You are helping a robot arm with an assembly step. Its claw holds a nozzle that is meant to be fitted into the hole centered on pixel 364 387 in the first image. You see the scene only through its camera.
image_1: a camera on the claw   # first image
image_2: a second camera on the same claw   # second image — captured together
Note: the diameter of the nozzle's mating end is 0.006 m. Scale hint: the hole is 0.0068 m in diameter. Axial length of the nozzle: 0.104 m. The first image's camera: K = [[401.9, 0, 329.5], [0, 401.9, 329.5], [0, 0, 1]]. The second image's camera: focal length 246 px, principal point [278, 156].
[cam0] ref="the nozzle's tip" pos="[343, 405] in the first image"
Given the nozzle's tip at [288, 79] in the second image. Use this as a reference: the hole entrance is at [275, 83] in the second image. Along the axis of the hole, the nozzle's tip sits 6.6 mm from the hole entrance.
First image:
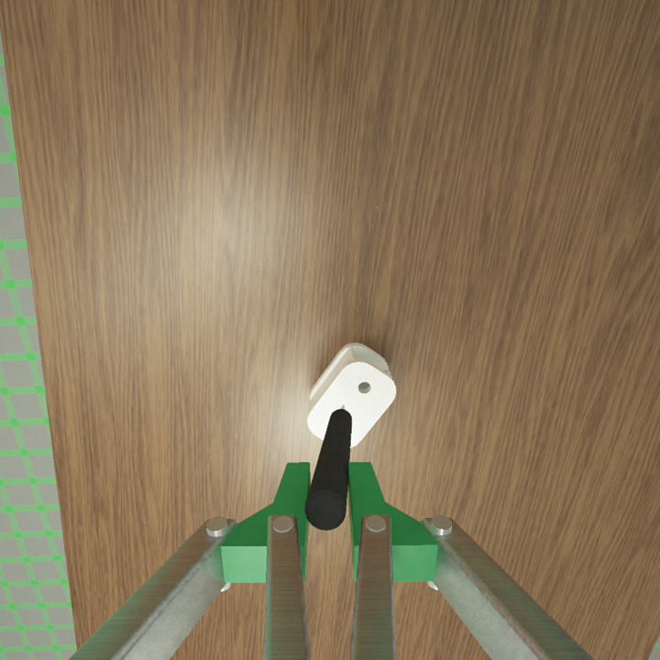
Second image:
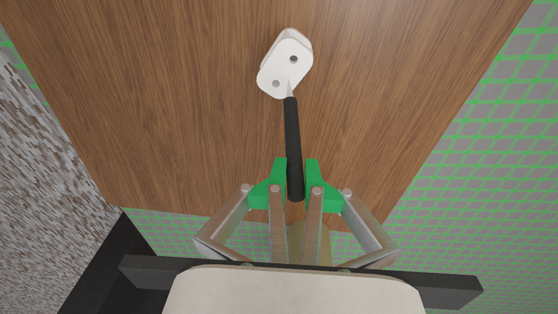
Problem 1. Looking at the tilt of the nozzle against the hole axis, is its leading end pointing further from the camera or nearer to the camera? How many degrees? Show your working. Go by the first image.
Leading end at [343, 405]
50 mm back along its center line: [337, 438]
If it were straight, that would be at [348, 468]
The difference has a component of 28.2 px nearer to the camera
At about 2.28 px/mm, that's 28.2 / 2.28 = 12.4 mm
Its tail end leans asin(12.4 / 50) = 14° that way, so its leading end points further from the camera
=> further, 14°
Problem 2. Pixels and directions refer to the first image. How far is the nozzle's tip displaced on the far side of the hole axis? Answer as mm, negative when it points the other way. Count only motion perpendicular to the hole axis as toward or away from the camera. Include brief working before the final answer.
The first image: leading end at [343, 405], hole at [364, 387]
The second image: leading end at [288, 79], hole at [275, 83]
Let g be the gap along the axis, d the offset away from the first image's camera, and s the offset to the right in the first image
s ≈ -11.8 mm
In the first image it looks 6.8 mm out along the axis: 0.44 g + 0.9 d + 0.06 s = 6.8
In the second image it looks -4.8 mm out along the axis: 0.42 g - 0.86 d + 0.27 s = -4.8
Solving: g = 6.6 mm, d = 5.1 mm
=> +5.1
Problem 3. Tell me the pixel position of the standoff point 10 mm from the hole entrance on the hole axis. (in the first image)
[366, 396]
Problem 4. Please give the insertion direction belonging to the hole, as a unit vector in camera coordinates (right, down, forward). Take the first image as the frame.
[-0.01, -0.30, 0.95]
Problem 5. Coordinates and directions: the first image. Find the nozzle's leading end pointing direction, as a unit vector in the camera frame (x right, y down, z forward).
[0.08, -0.06, 1.00]
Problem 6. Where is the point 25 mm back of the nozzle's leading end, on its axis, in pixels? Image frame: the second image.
[290, 101]
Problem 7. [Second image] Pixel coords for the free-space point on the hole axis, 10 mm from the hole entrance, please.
[274, 89]
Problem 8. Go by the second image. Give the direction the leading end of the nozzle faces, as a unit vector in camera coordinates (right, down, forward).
[-0.02, -0.82, 0.57]
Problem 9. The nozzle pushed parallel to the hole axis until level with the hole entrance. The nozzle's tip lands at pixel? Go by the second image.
[289, 76]
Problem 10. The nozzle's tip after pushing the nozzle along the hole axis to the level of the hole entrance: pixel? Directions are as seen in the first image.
[342, 399]
